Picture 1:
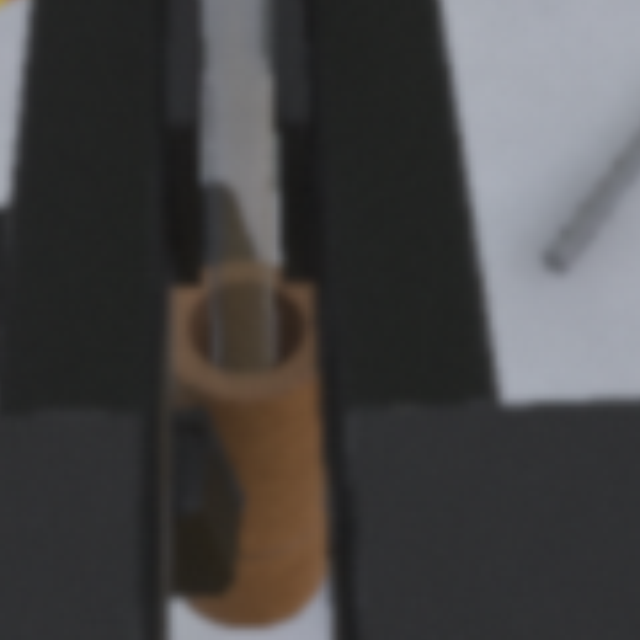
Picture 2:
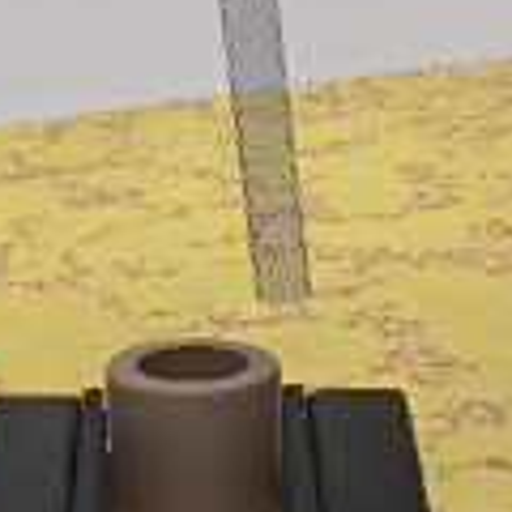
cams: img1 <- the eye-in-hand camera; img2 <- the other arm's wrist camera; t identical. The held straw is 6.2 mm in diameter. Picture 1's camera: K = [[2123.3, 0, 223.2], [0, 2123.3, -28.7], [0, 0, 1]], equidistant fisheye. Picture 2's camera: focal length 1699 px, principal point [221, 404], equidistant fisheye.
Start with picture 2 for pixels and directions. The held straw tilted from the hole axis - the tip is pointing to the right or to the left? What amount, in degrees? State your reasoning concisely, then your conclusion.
Tip at [283, 295]
30 mm back along its center line: [252, 30]
If it were straight, that would be at [282, 27]
The difference has a component of 30.8 px to the left
At about 9.35 px/mm, that's 30.8 / 9.35 = 3.3 mm
Its tail end leans asin(3.3 / 30) = 6° that way, so its tip points to the right
Final answer: right, 6°

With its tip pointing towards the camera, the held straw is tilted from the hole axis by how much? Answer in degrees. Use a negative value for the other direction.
-1
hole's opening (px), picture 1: [246, 326]
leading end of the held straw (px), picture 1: [243, 359]
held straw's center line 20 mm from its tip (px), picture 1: [240, 216]
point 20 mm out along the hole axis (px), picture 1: [245, 205]
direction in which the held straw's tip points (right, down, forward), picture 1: [0.02, 0.81, 0.58]
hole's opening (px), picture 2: [192, 363]
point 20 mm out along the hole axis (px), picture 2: [189, 190]
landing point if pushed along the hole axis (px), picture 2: [284, 360]
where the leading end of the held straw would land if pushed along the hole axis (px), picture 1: [244, 402]

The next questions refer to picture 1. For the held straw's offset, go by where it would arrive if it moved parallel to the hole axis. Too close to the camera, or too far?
Too close.

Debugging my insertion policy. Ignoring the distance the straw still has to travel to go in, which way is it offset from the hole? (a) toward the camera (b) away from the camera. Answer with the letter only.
a
